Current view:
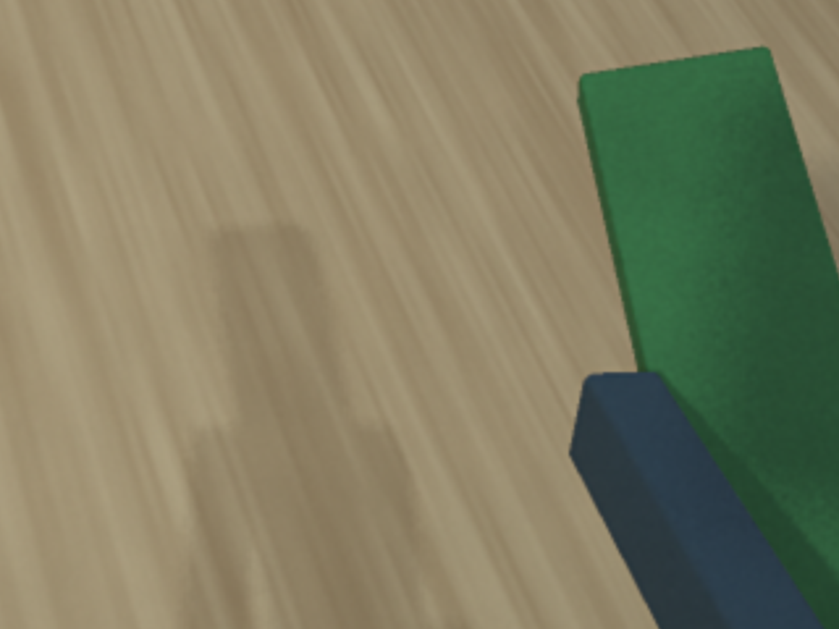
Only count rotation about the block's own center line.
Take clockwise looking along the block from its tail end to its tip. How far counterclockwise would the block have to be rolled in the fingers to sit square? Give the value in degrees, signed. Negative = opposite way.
-16

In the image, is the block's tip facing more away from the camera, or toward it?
away
